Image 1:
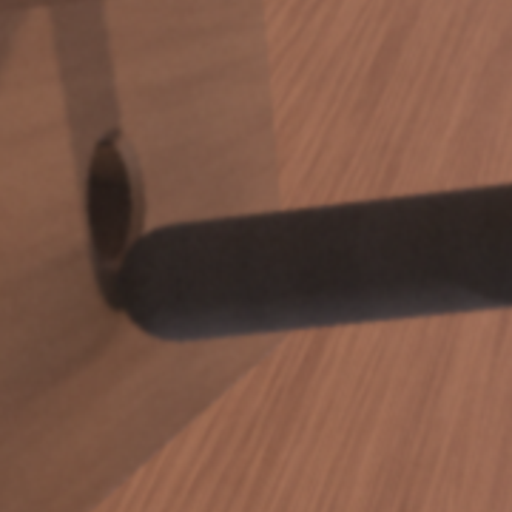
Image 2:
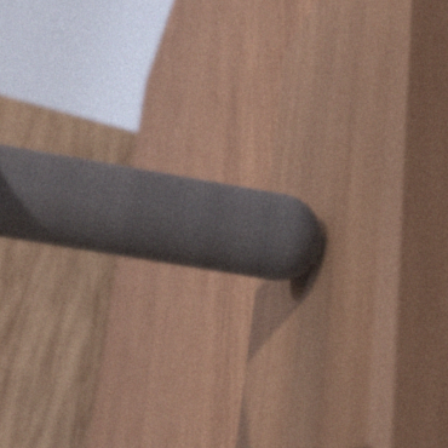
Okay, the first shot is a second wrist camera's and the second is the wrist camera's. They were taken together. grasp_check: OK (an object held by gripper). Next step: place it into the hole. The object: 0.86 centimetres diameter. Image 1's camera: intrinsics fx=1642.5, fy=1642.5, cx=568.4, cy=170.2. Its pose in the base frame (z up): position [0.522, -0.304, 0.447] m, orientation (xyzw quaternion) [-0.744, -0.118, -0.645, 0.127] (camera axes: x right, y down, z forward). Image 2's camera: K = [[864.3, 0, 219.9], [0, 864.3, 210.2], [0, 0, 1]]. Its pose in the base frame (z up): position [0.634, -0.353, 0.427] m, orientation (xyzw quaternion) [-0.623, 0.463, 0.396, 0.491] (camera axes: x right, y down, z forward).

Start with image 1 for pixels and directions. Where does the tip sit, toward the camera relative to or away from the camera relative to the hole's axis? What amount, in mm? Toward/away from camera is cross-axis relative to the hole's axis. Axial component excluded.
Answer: Away, 0.4 mm

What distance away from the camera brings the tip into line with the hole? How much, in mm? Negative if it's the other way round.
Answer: -0.4

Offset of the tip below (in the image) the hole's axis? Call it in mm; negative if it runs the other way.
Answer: 6.3

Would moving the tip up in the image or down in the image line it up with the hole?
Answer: Up

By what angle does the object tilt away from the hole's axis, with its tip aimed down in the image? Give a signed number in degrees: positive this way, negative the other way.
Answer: 4

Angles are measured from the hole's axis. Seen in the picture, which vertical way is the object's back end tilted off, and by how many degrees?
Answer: Up, 4°

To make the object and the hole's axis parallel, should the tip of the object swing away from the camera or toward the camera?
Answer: Toward

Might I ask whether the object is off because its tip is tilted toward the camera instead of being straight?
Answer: No
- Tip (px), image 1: (124, 288)
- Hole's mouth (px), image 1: (117, 200)
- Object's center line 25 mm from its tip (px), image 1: (456, 251)
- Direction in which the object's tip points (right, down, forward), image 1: [-0.97, 0.12, 0.20]
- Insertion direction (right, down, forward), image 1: [-0.99, 0.04, 0.14]
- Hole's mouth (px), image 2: (298, 258)
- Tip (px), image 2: (319, 244)
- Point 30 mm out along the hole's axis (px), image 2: (14, 187)
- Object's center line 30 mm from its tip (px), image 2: (11, 192)
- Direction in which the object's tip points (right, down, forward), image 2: [0.98, 0.17, 0.15]
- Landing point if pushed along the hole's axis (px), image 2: (321, 244)
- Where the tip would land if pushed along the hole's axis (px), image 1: (121, 288)
